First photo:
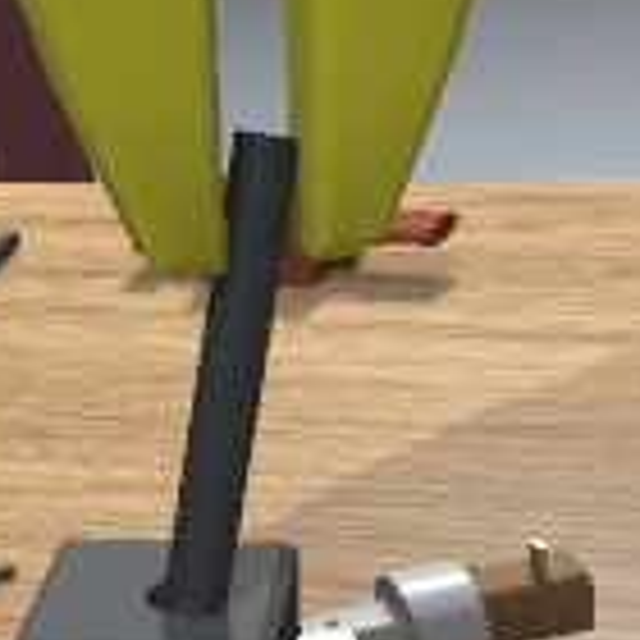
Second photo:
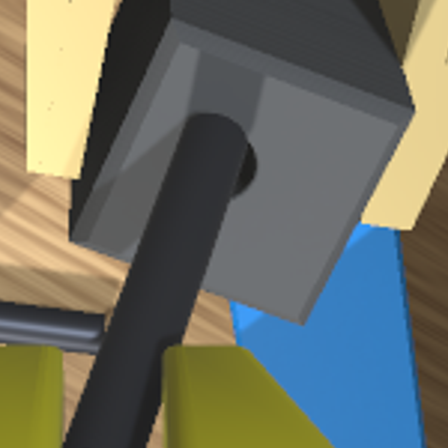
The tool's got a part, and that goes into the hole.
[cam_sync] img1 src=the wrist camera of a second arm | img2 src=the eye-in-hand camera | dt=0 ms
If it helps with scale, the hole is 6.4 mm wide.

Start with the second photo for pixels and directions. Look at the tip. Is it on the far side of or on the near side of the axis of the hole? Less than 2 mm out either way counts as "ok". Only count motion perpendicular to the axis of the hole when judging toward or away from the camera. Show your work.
The second photo: tip at (214, 140), hole at (216, 165)
The first photo: tip at (195, 597), hole at (185, 594)
Let g be the gap along the axis, d the offset away from the second photo's camera, and s the offset to the right in the second photo
s ≈ 0.1 mm
In the second photo it looks -2.0 mm out along the axis: 0.46 g + 0.89 d = -2.0
In the first photo it looks -0.3 mm out along the axis: 0.89 g + 0.43 d - 0.14 s = -0.3
Solving: g = 1.0 mm, d = -2.8 mm
So: near side

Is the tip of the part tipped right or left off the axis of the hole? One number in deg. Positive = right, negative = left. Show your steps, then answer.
Tip at (214, 140)
30 mm back along its center line: (116, 413)
If it were straight, that would be at (234, 348)
The difference has a component of 125.9 px left
At about 15.37 px/mm, that's 125.9 / 15.37 = 8.2 mm
Its rear end leans asin(8.2 / 30) = 16° that way, so its tip points right
So: +16

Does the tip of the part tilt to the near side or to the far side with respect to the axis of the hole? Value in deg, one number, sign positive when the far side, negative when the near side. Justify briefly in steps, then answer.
Tip at (214, 140)
30 mm back along its center line: (116, 413)
If it were straight, that would be at (234, 348)
The difference has a component of 67.2 px to the far side
At about 13.06 px/mm, that's 67.2 / 13.06 = 5.1 mm
Its rear end leans asin(5.1 / 30) = 10° that way, so its tip points to the near side
So: -10
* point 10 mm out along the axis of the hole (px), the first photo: (178, 480)
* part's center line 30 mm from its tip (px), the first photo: (255, 217)
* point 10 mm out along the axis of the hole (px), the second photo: (222, 227)
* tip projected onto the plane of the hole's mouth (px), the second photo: (213, 134)
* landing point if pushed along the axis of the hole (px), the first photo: (196, 608)
